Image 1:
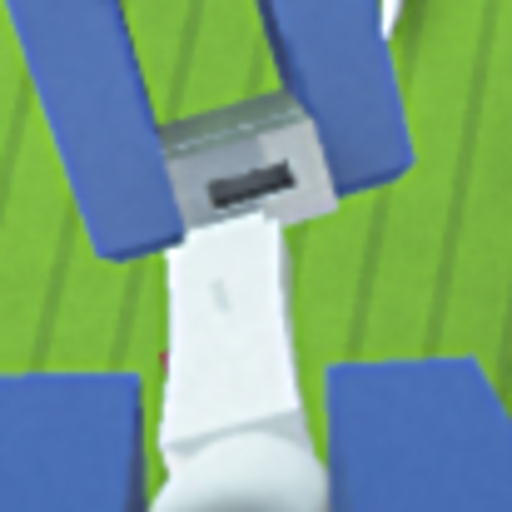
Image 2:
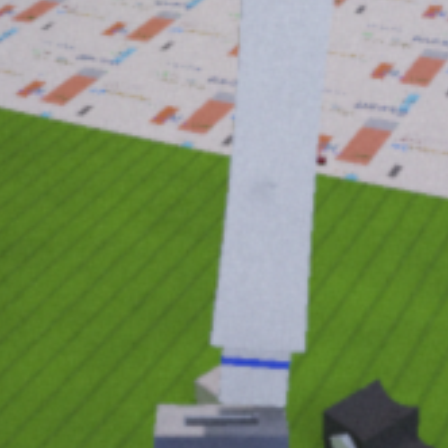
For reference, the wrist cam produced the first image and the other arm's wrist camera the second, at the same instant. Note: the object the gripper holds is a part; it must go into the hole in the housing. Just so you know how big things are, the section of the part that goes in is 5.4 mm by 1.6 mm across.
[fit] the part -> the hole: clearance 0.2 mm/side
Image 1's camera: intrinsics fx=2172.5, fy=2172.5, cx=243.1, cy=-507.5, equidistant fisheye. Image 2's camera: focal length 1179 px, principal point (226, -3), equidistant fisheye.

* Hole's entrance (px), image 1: (252, 186)
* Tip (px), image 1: (228, 231)
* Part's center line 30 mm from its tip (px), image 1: (235, 412)
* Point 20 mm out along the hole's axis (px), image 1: (275, 233)
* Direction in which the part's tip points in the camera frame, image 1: [-0.02, -0.01, 1.00]
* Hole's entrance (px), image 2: (221, 420)
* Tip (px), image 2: (251, 402)
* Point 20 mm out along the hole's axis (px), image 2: (219, 176)
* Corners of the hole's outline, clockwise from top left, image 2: (185, 415), (256, 415), (257, 424), (185, 424)
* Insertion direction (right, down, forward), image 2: [0.00, 1.00, 0.04]
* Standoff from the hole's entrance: 0.5 mm
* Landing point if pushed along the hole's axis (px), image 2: (251, 408)
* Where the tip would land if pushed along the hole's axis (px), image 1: (227, 230)
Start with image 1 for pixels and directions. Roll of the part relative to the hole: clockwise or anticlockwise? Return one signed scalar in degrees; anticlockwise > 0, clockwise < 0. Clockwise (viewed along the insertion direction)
0.5
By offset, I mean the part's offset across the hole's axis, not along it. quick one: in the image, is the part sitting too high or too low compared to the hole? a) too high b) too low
b
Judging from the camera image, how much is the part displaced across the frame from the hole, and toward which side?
1.7 mm toward the left
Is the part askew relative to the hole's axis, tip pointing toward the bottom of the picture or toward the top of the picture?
Up
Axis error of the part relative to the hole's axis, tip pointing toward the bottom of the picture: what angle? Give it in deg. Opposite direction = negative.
-10.6
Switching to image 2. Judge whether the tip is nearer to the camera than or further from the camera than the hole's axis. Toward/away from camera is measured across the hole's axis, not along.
Further
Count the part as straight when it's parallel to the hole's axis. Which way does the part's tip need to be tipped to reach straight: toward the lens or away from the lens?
Away from the lens, by 9.5°.
